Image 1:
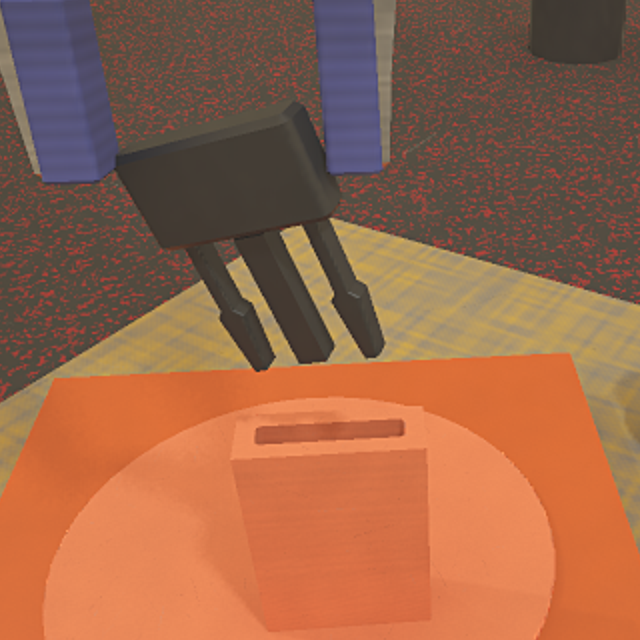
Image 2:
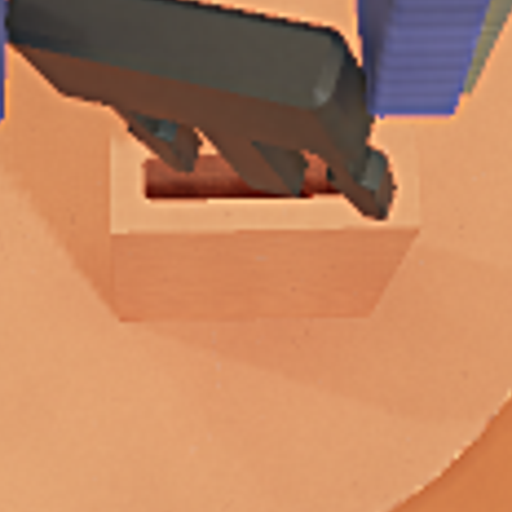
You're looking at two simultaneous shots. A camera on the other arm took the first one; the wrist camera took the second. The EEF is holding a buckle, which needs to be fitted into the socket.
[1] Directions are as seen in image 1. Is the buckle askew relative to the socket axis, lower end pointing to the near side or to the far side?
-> Near side
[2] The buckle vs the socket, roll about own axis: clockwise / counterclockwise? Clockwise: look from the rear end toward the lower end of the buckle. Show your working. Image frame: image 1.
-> Across its lower end, its midline runs from (259, 364) to (382, 349)
Matched to the socket, that would run from (252, 379) to (386, 334)
So it's rolled about 21° clockwise
Final answer: Clockwise
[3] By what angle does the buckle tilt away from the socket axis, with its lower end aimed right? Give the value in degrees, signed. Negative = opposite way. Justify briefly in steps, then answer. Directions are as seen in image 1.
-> Lower end at (318, 357)
30 mm back along its center line: (232, 190)
If it were straight, that would be at (297, 181)
The difference has a component of 66.3 px left
At about 7.17 px/mm, that's 66.3 / 7.17 = 9.2 mm
Its rear end leans asin(9.2 / 30) = 18° that way, so its lower end points right
Final answer: +18
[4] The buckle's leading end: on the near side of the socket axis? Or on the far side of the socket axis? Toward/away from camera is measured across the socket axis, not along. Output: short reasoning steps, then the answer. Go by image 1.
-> Image 1: lower end at (318, 357), socket at (330, 431)
Image 2: lower end at (280, 176), socket at (263, 175)
Let g be the gap along the axis, d the offset away from image 1's camera, and s the offset to the right in image 1
s ≈ -0.5 mm
In image 1 it looks 12.3 mm out along the axis: 0.78 g + 0.63 d = 12.3
In image 2 it looks 0.3 mm out along the axis: 0.29 g + 0.9 d + 0.33 s = 0.3
Solving: g = 20.8 mm, d = -6.2 mm
Final answer: Near side
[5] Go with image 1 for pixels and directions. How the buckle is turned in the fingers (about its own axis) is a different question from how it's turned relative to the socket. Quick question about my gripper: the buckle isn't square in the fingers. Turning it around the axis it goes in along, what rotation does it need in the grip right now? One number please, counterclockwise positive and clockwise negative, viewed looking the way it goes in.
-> 21°
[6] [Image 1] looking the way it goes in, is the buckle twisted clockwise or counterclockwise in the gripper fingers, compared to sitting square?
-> clockwise
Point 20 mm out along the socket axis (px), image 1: (319, 340)
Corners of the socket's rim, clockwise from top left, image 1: (255, 426), (404, 418), (405, 436), (253, 445)
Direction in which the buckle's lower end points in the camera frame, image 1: [0.31, 0.74, 0.60]
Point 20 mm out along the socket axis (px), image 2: (275, 120)
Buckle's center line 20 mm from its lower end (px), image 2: (226, 110)
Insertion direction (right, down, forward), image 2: [0.03, 0.34, 0.94]
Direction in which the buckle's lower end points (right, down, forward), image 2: [0.34, 0.36, 0.87]
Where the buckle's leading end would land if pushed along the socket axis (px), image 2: (267, 228)
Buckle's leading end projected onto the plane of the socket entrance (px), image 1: (330, 453)
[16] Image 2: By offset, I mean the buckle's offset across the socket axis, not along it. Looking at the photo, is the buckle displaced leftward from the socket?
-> No
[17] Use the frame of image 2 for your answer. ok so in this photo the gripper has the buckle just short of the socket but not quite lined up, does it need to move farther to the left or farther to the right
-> farther to the left
